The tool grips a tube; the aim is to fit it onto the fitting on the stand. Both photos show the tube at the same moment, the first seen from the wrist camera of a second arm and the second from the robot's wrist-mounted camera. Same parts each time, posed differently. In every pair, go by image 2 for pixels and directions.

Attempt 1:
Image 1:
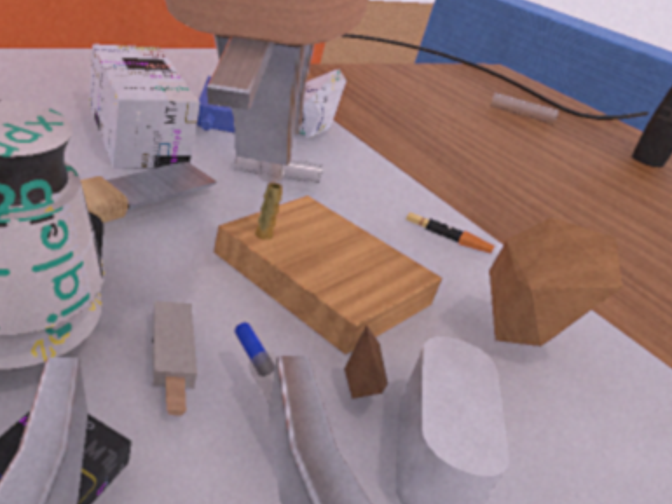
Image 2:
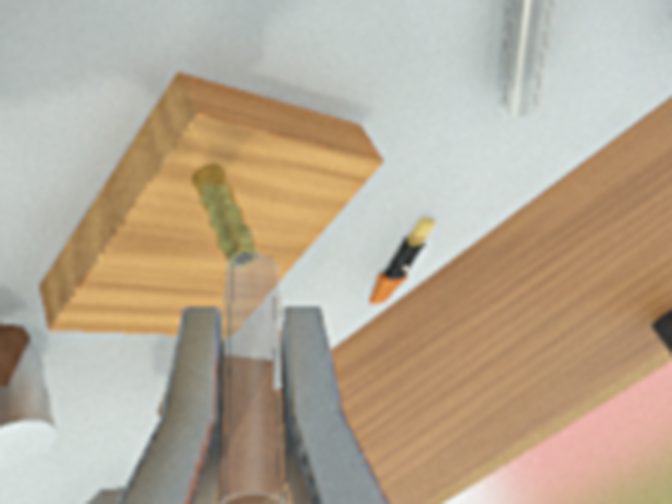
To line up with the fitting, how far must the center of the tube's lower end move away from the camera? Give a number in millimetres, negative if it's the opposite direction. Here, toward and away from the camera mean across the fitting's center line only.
2.6
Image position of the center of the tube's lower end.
(251, 268)
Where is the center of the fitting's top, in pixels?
(243, 258)

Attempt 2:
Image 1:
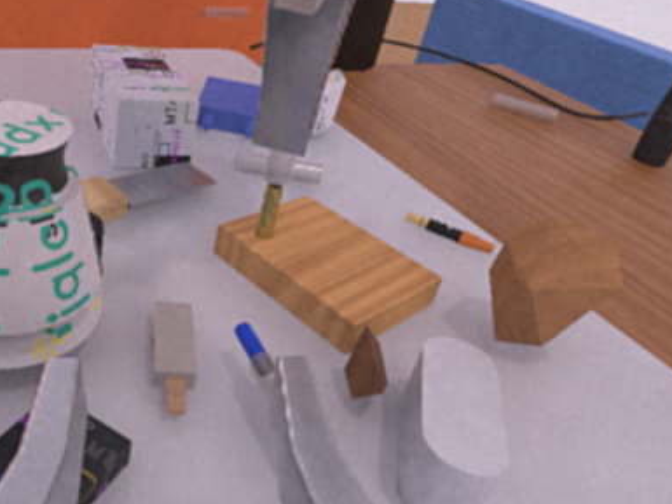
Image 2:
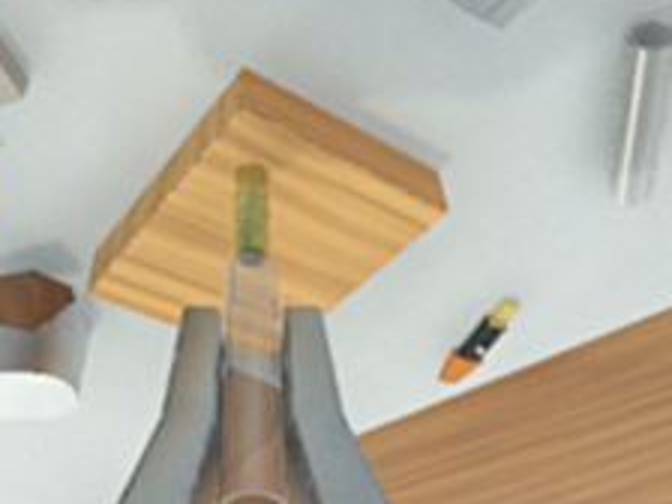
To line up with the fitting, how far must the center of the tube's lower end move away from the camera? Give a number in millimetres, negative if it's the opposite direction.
0.0
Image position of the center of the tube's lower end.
(251, 268)
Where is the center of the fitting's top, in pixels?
(251, 257)

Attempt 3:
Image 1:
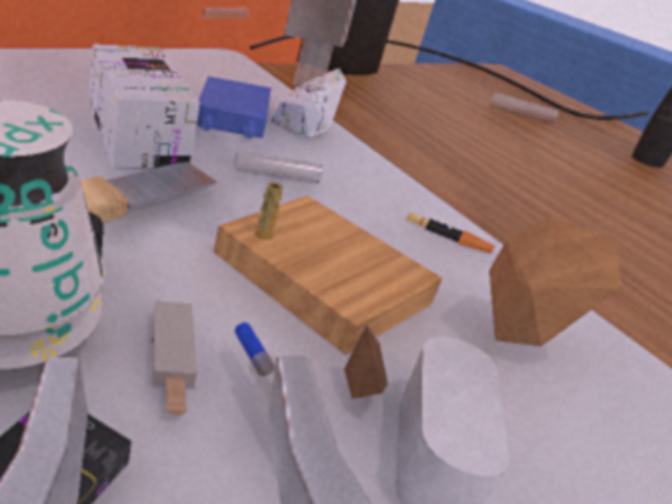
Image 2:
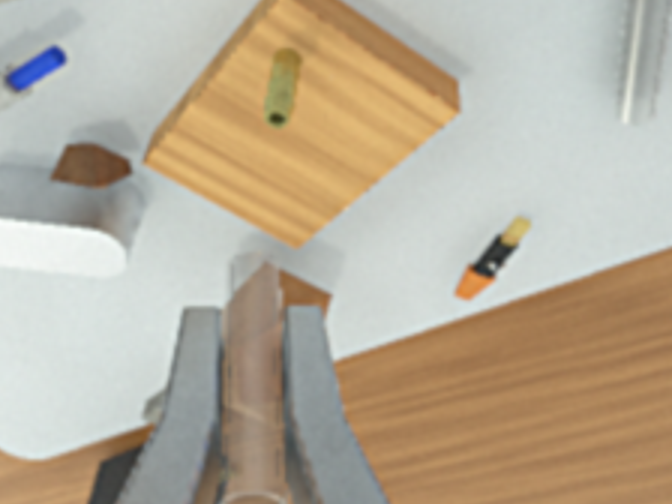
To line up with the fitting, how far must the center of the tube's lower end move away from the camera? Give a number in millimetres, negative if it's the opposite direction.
-3.0
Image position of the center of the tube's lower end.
(251, 268)
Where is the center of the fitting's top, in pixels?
(276, 118)

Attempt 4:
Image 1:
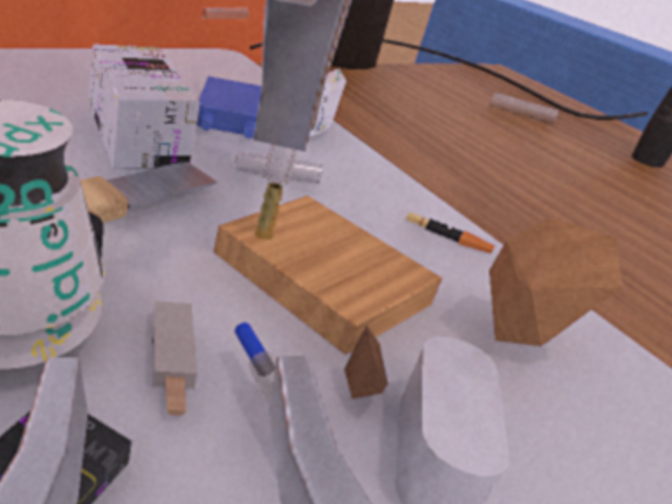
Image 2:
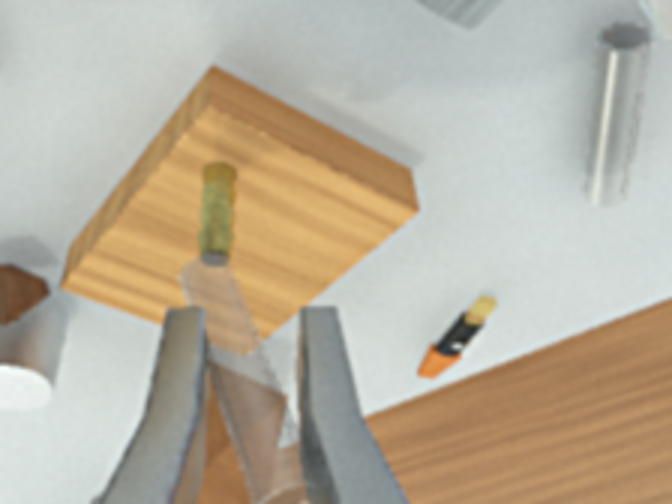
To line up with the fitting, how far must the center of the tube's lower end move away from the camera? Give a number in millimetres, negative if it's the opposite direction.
0.2
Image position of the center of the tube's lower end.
(205, 270)
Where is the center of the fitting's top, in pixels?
(214, 258)
